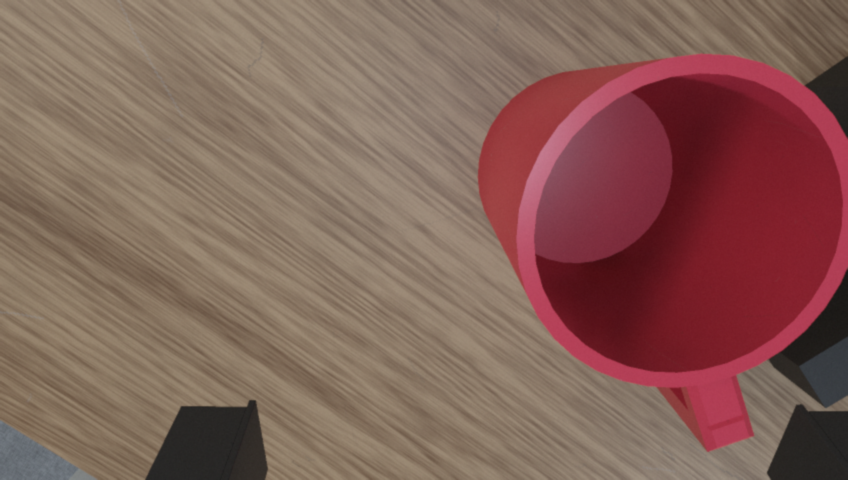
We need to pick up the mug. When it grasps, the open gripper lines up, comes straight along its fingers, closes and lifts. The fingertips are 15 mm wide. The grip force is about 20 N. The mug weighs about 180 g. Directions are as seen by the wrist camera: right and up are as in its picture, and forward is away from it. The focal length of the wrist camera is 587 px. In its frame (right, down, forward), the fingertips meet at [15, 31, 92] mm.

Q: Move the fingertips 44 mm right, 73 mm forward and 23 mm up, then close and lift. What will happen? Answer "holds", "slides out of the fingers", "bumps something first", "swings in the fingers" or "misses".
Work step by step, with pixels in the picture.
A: Open fingertips: [492, 267] and [780, 270]
Their height above the table: 43 mm
Way in: clear.
The fingers overlap it by 45 mm from their tips.
Width at the pads: 61 mm
Once gripped, the pads press on it about 10° from head-on.
Weight: about 180 g
Center of mass: [618, 212]
The pads can hold that.
Answer: holds
